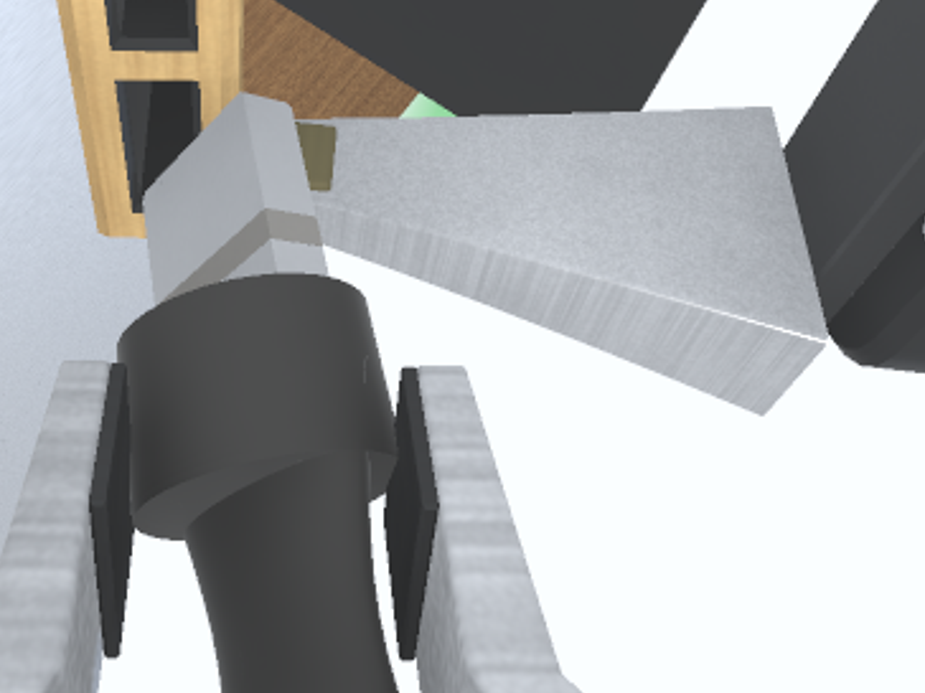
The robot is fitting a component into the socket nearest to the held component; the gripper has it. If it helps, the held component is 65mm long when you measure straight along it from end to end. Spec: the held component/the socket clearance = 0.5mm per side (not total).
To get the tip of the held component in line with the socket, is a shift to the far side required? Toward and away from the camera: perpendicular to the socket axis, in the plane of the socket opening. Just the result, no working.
Yes
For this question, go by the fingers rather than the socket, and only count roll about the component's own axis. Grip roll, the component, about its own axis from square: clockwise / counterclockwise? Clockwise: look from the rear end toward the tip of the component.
Clockwise
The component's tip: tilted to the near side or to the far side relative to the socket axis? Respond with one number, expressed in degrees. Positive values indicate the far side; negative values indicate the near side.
-5
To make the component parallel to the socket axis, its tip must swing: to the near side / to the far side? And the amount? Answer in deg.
Far side, 5°
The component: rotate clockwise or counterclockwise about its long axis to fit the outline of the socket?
Counterclockwise
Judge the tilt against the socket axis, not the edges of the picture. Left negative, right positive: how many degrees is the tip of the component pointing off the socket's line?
-10°
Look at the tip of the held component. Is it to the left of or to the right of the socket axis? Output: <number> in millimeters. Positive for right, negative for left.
6
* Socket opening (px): [163, 151]
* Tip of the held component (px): [212, 149]
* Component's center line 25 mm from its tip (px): [247, 360]
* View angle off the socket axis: 53°
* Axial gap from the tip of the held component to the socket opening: 2 mm
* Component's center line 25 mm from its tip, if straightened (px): [203, 353]
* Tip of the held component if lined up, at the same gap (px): [162, 164]
